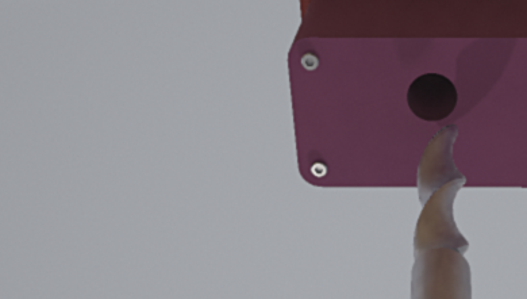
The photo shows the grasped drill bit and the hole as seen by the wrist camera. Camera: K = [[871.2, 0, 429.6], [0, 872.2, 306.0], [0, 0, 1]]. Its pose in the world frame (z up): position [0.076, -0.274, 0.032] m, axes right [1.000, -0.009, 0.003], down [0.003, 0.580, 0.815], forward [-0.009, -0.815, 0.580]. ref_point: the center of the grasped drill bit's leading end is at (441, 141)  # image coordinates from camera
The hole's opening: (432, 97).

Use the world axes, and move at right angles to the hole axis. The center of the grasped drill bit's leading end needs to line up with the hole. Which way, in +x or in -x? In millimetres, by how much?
-x, 2.4 mm

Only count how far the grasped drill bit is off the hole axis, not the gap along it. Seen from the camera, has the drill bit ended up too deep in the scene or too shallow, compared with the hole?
Too deep

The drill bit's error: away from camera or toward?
Away from the camera.

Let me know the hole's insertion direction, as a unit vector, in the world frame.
[0.00, -1.00, 0.00]

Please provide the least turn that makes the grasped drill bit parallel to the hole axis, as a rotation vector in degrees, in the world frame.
[0, 0, 0]

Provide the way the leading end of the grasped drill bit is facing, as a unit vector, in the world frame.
[0.00, -1.00, 0.00]

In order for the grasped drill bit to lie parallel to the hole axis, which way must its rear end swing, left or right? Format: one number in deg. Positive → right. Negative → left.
0.0
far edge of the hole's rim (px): (431, 121)
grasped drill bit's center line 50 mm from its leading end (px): (441, 250)
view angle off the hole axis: 22.0 degrees
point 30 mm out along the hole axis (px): (430, 150)
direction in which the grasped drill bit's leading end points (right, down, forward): [0.01, -0.58, 0.81]
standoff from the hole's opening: 7.5 mm
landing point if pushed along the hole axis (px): (441, 128)
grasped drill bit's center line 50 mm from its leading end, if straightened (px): (441, 250)
